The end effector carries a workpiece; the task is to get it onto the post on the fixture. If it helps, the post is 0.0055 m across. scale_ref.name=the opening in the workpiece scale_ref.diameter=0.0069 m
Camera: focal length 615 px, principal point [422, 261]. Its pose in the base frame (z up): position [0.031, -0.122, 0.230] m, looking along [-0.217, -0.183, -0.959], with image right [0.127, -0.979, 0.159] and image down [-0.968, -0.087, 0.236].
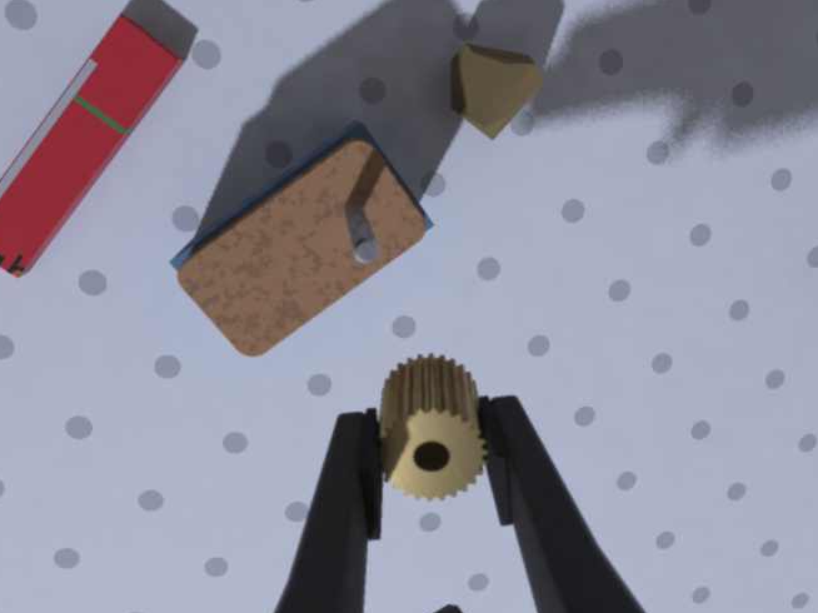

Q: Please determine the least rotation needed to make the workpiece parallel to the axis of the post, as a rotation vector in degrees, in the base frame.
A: [8, 8, 0]
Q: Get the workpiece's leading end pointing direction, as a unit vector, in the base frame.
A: [0.13, -0.14, -0.98]
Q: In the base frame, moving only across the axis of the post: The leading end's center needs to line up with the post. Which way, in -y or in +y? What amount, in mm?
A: +y, 16.6 mm
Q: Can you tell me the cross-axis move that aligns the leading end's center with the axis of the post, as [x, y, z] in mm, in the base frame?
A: [29.6, 16.6, 0.0]
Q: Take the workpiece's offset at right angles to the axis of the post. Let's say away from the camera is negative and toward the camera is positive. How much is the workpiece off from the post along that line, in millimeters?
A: -33.9 mm
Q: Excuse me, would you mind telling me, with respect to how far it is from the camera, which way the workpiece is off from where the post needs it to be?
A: Too far from the camera
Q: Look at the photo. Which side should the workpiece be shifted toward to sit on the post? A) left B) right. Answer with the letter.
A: A
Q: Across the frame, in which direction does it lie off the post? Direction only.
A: right
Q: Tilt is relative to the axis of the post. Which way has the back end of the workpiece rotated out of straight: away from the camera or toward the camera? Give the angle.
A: Away from the camera, 3°
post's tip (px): [366, 251]
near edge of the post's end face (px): [363, 242]
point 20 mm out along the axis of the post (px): [374, 276]
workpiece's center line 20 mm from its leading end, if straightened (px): [448, 443]
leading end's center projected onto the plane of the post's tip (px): [426, 387]
